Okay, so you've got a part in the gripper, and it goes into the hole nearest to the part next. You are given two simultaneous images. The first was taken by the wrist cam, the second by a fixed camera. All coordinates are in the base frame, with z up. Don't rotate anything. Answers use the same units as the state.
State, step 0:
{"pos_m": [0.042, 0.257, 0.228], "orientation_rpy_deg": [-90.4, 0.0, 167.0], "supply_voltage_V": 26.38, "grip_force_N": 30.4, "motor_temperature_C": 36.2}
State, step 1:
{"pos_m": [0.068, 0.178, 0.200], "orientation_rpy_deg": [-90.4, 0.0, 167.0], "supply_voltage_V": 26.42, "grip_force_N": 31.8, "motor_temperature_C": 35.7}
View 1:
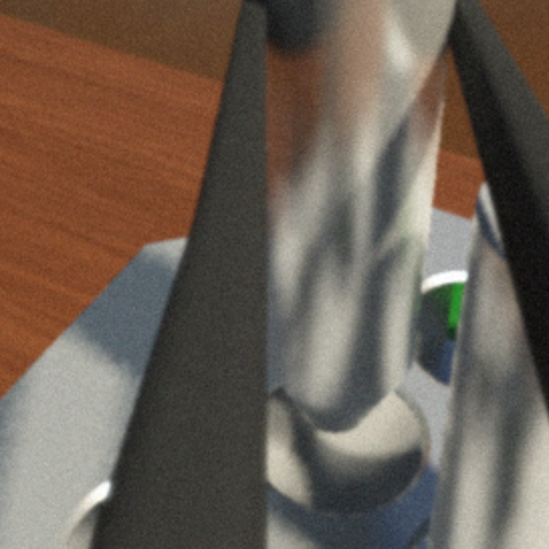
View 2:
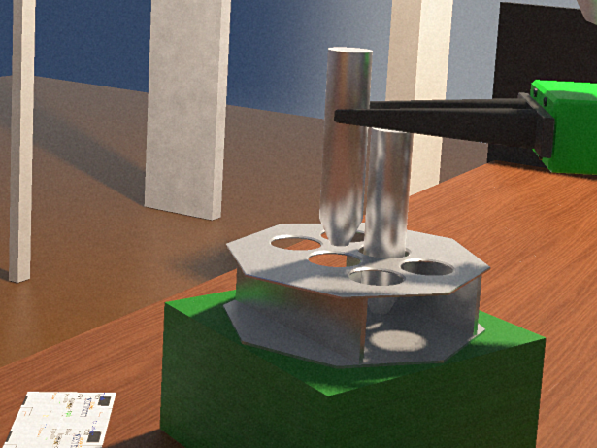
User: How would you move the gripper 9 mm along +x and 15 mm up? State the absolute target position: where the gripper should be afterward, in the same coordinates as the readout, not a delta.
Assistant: [0.077, 0.178, 0.215]
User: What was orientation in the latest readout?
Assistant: [-90.4, 0.0, 167.0]
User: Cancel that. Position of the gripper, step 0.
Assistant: [0.042, 0.257, 0.228]
